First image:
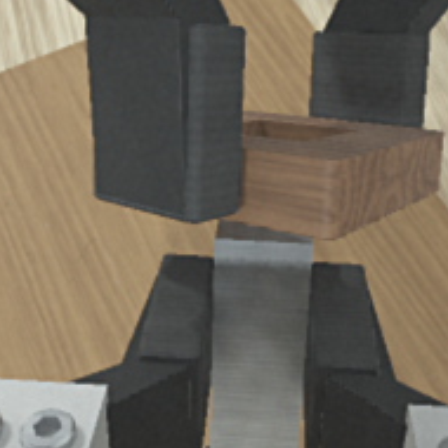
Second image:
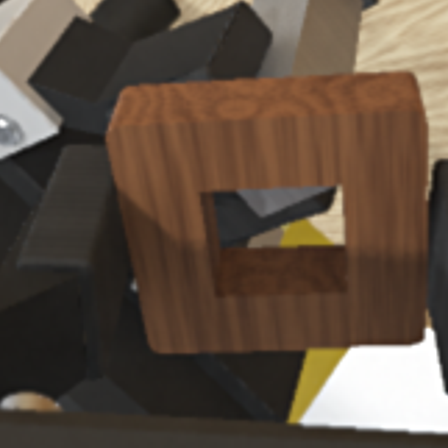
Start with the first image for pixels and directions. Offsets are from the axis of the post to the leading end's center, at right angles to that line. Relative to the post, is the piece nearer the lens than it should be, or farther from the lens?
Farther
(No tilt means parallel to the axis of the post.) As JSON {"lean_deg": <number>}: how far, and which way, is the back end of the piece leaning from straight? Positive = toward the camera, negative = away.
{"lean_deg": -9}
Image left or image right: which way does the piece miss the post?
Image right
